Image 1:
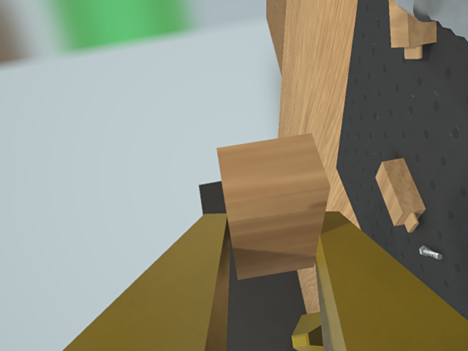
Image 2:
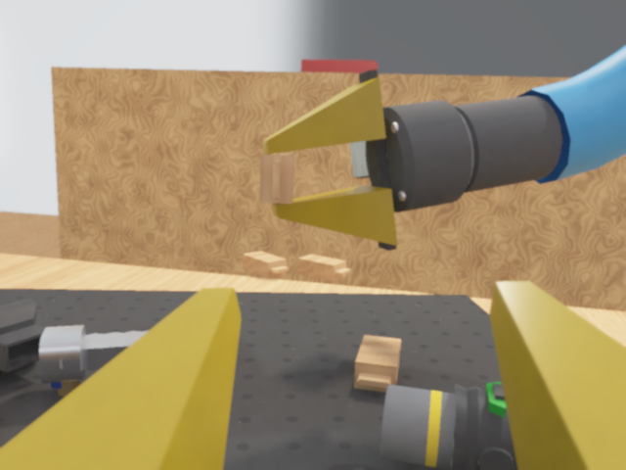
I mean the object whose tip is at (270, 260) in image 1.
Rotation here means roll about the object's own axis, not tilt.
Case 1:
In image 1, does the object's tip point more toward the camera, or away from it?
away
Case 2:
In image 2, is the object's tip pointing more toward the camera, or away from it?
toward
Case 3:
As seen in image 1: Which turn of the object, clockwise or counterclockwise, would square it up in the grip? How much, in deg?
10° clockwise
